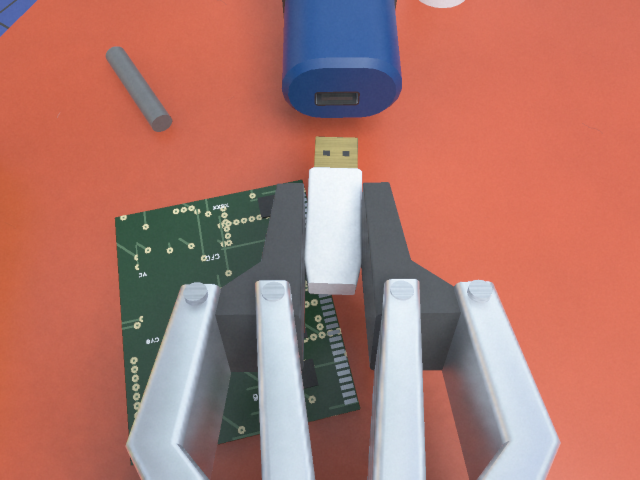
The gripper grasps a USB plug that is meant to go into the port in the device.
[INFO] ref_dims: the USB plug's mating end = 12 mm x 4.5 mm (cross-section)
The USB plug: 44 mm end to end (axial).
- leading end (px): (336, 141)
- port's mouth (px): (337, 98)
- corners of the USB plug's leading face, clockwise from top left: (315, 135), (358, 137), (357, 146), (315, 145)
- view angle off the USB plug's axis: 53 degrees
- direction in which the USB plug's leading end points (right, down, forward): [0.04, -0.90, 0.43]
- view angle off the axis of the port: 49 degrees
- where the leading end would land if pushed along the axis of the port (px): (335, 91)
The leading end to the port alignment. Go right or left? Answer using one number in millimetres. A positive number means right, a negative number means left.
0.5
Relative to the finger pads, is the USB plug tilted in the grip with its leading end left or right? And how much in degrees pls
right, 3 degrees
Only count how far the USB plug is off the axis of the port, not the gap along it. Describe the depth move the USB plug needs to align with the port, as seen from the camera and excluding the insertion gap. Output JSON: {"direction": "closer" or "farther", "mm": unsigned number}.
{"direction": "farther", "mm": 3.2}
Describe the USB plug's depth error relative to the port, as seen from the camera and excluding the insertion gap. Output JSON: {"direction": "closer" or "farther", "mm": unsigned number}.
{"direction": "closer", "mm": 3.2}
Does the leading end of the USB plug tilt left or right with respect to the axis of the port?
right
